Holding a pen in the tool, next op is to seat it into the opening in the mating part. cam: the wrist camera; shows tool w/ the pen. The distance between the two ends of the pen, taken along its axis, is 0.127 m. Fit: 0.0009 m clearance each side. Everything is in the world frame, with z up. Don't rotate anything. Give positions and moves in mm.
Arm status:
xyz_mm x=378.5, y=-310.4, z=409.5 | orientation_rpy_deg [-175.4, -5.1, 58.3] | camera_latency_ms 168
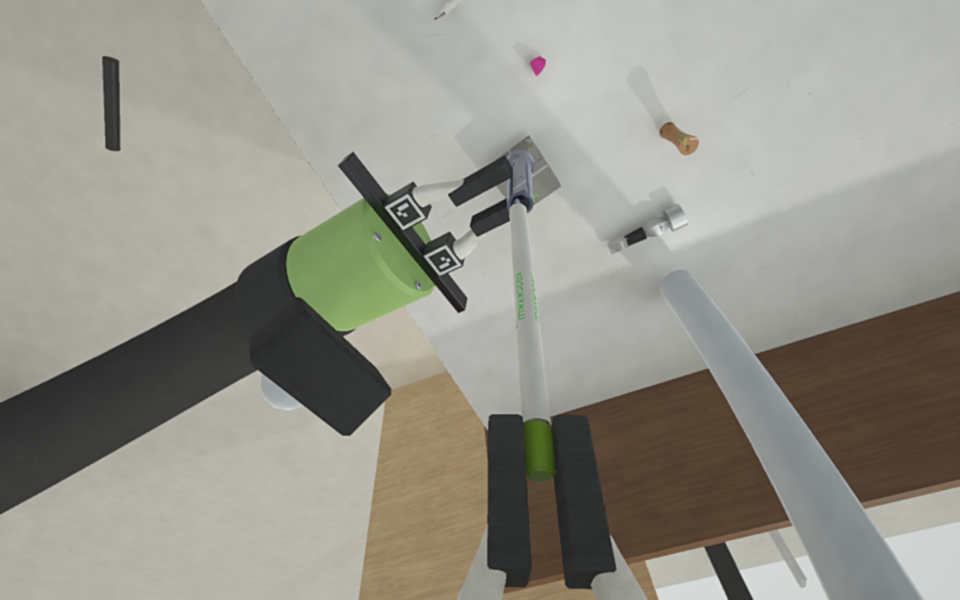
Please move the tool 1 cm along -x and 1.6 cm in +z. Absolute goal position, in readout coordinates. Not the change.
x=368.5, y=-310.4, z=425.5
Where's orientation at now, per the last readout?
[-175.4, -5.1, 58.3]
